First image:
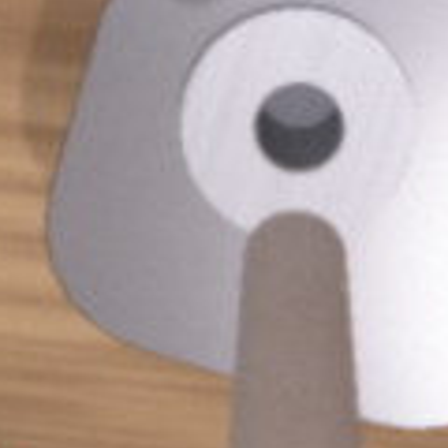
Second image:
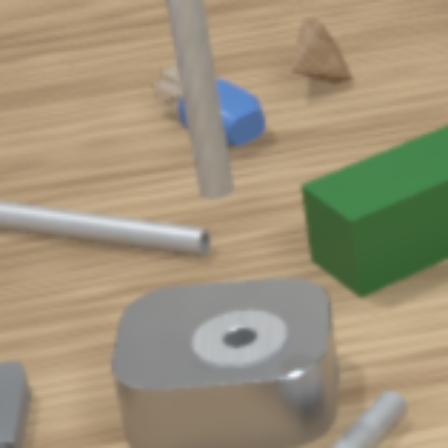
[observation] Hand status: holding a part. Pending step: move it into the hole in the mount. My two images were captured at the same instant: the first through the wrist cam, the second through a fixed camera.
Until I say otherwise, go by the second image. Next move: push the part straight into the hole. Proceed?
Yes. It's lined up and straight, so slide it straight in.

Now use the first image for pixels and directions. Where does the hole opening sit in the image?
[299, 128]

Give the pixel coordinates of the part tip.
[295, 260]

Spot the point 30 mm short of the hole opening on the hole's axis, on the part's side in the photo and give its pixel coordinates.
[297, 225]

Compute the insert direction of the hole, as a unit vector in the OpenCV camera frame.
[-0.01, -0.41, 0.91]

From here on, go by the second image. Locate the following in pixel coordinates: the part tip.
[216, 190]

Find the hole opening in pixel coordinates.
[239, 336]

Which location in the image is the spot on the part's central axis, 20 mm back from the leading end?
[202, 108]

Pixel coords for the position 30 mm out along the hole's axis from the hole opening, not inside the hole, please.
[221, 223]

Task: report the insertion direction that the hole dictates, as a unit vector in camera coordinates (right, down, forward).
[0.00, 0.84, 0.54]

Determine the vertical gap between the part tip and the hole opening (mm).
38.3 mm

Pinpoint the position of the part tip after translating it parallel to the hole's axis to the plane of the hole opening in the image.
[240, 336]

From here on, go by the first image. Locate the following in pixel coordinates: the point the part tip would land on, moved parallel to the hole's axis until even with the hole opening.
[297, 129]
